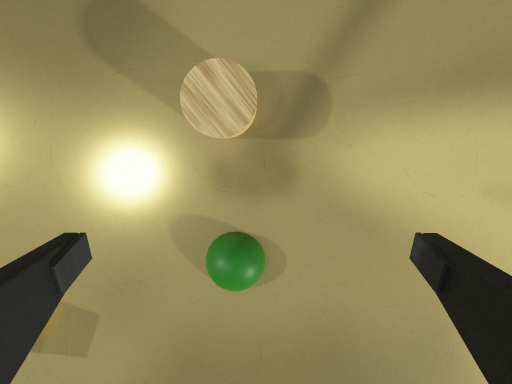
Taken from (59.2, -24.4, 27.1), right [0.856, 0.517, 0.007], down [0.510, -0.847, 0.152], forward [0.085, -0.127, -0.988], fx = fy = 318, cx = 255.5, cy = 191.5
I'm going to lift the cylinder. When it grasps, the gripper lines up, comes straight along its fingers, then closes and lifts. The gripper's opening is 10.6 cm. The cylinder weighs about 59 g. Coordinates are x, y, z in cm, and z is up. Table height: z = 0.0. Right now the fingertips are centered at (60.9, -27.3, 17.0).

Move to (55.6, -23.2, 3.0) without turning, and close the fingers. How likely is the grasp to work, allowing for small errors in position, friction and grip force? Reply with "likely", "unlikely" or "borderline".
likely

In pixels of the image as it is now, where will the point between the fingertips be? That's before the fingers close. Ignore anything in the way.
(219, 103)

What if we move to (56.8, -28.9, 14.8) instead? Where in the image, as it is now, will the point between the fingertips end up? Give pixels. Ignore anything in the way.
(142, 209)

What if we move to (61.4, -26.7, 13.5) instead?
(269, 214)

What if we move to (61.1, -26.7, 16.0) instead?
(265, 226)

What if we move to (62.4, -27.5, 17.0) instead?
(287, 273)

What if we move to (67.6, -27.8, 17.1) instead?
(410, 354)

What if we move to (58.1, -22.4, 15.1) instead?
(255, 79)

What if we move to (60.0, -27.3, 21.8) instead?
(206, 304)

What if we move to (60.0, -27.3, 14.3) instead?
(233, 213)
